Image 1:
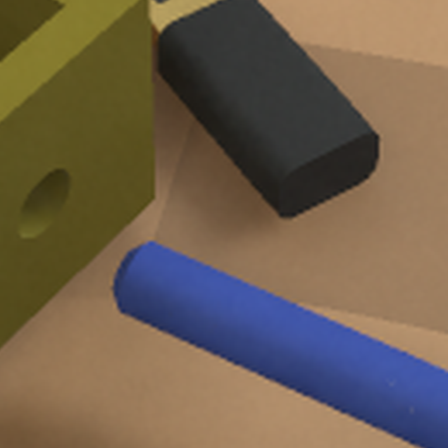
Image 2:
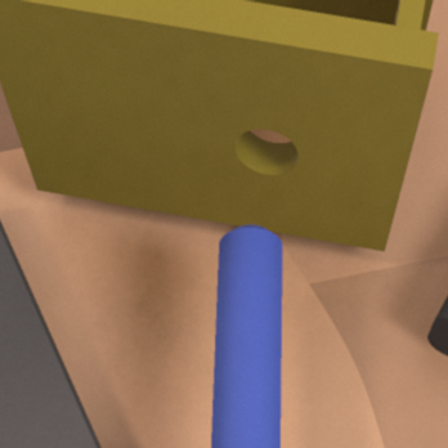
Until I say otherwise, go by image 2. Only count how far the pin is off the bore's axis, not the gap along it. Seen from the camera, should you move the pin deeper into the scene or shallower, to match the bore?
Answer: Shallower
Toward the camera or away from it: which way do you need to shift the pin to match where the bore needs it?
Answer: Toward
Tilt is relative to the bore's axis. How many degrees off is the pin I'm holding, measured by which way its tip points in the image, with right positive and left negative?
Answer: -10°
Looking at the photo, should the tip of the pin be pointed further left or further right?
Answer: It should be pointed further right.
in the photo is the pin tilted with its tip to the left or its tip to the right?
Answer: left
